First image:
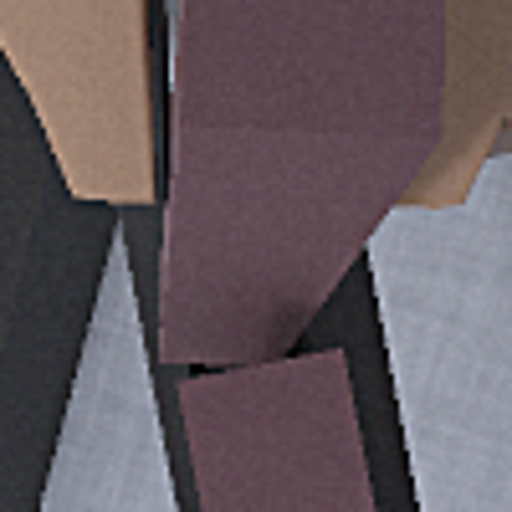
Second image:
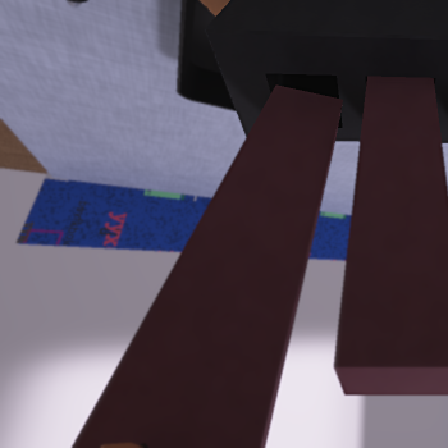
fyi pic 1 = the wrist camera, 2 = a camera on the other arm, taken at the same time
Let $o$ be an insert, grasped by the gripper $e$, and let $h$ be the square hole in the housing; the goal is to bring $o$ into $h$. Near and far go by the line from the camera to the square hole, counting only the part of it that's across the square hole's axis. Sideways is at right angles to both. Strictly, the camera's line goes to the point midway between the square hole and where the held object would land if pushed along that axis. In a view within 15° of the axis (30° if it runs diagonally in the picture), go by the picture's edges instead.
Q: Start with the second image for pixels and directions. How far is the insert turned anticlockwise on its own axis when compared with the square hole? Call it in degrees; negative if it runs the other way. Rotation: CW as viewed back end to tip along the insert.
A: -13
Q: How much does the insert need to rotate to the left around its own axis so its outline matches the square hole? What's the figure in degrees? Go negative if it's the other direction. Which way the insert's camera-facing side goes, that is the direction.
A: 13
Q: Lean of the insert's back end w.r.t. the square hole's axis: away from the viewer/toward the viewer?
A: toward
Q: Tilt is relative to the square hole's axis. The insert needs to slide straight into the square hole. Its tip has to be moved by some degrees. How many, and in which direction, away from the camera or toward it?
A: 5 degrees, toward the camera.
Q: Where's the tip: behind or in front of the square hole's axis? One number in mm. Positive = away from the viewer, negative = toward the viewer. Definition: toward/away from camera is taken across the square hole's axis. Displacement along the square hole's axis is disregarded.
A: 1.9
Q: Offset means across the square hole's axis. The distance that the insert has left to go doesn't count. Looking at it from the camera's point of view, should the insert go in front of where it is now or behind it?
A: front
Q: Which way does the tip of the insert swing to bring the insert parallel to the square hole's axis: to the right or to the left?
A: left
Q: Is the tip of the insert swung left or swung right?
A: It's swung right.
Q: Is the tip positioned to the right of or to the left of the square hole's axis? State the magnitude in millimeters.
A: right, 1.1 mm
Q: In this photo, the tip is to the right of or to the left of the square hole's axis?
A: right
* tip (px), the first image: [219, 306]
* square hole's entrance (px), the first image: [238, 304]
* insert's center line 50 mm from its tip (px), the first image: [257, 187]
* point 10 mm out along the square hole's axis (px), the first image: [236, 289]
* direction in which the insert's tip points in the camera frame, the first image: [-0.06, 0.03, 1.00]
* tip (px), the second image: [307, 118]
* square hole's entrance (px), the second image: [306, 102]
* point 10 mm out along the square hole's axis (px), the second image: [296, 135]
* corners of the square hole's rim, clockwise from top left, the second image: [265, 73], [336, 75], [342, 128], [280, 126]
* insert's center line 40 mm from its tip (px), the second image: [236, 313]
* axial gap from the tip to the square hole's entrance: 2.7 mm
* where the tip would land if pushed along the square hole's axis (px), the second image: [309, 110]
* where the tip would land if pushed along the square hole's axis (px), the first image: [220, 310]
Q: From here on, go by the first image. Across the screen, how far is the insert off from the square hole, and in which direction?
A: 2.1 mm to the left
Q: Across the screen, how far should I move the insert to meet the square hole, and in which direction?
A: 2.1 mm to the right
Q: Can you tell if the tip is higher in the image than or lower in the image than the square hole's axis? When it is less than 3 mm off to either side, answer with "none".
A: none
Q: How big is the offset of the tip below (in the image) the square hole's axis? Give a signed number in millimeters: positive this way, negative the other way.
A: 0.7
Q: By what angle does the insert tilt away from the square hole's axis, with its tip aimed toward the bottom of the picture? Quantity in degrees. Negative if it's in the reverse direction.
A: 1
